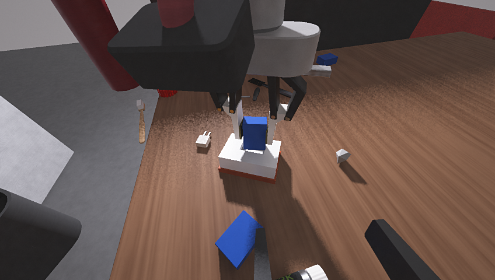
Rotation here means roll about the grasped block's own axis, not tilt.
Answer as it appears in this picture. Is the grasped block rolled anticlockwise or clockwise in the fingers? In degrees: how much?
Anticlockwise, 13.0°
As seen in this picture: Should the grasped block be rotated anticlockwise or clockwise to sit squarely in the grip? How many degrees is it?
Clockwise, 13.0°
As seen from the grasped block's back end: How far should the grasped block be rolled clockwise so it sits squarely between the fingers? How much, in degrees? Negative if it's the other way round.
13.0
